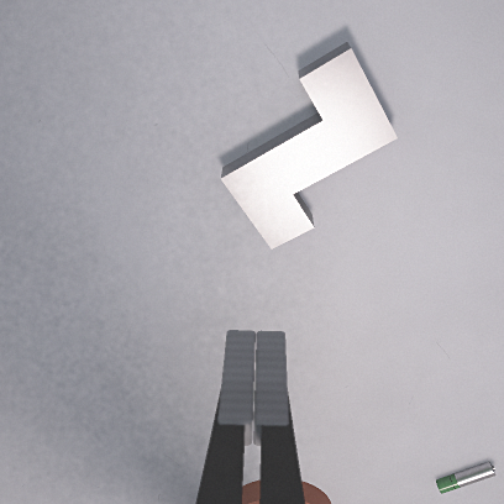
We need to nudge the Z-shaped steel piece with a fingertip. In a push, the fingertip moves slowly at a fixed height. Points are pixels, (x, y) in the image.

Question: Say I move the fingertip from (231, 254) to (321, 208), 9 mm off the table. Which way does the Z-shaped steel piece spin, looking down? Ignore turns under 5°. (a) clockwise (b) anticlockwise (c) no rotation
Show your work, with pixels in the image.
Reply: In the image, it goes mostly right.
The center of mass is at (306, 153).
The push's line passes below the center of mass.
Pushing right, below the center of mass, turns it counterclockwise.
Answer: b
